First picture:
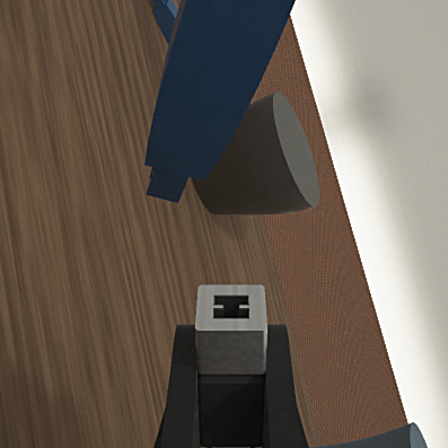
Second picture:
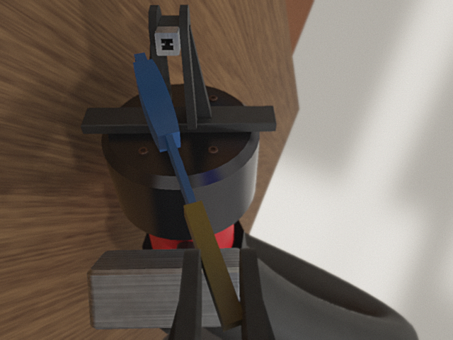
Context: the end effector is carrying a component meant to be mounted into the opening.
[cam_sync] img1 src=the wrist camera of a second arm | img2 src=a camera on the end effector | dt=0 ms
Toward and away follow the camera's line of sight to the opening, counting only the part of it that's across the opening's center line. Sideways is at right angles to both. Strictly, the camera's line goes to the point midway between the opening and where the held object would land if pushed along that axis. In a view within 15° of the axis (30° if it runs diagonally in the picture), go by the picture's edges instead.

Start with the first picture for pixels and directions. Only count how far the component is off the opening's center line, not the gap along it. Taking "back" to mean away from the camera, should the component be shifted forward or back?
forward
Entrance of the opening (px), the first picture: (231, 306)
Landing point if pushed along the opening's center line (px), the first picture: (171, 298)
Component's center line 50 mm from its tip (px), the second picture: (177, 165)
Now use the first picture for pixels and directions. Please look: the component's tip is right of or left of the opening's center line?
Left
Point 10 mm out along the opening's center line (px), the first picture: (231, 243)
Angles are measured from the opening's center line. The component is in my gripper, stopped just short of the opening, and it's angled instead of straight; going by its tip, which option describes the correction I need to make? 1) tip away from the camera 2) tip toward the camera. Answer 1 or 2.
2
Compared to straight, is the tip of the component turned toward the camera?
No
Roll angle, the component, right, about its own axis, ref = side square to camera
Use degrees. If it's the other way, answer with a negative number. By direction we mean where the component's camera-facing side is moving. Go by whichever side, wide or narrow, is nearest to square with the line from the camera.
7.7
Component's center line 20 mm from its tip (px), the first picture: (213, 52)
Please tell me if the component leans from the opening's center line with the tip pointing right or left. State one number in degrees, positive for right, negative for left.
-17.3
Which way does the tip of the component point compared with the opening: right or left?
Left
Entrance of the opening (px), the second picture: (167, 44)
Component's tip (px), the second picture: (139, 57)
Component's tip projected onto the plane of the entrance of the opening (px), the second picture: (146, 40)
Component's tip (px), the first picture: (164, 187)
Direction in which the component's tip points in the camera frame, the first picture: [-0.32, 0.63, 0.71]
